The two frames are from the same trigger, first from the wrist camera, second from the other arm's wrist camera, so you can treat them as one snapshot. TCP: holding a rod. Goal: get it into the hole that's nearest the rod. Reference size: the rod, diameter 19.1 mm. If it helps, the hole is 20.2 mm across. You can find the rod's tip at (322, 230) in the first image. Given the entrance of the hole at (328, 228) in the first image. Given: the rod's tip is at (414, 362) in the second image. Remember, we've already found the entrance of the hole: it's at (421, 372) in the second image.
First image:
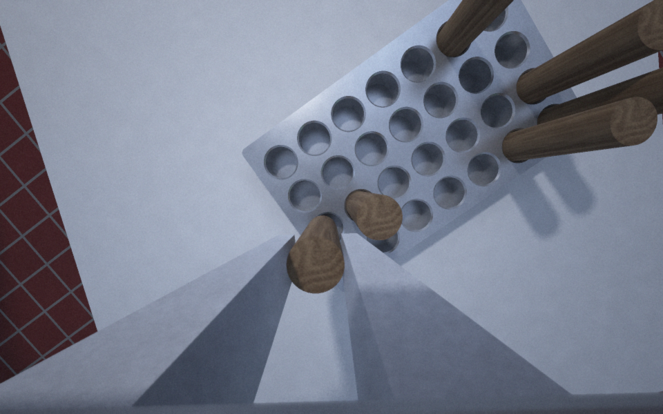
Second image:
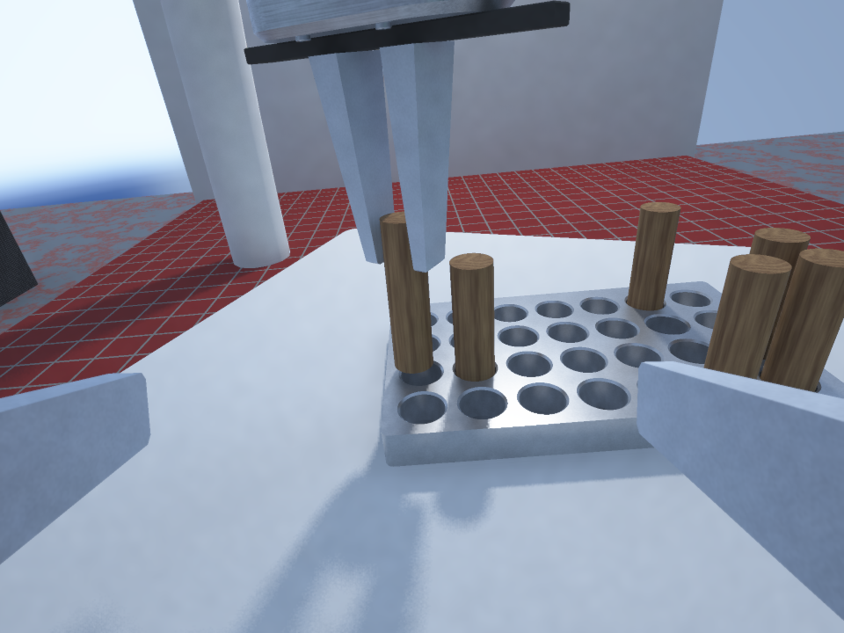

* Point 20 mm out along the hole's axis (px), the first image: (327, 235)
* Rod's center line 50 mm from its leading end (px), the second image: (406, 266)
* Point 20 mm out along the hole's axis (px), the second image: (417, 337)
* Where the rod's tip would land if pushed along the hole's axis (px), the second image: (414, 370)
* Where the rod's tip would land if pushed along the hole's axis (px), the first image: (322, 228)
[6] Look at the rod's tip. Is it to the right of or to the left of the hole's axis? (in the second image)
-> Left
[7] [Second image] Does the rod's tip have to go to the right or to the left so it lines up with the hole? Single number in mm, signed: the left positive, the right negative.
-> -3.1
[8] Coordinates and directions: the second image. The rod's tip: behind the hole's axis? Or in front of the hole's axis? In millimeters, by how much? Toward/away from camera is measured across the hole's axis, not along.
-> Behind, 2.1 mm
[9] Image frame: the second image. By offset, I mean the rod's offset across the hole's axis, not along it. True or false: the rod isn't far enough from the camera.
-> False
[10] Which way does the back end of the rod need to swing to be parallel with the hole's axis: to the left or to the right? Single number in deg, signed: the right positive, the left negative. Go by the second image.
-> -1
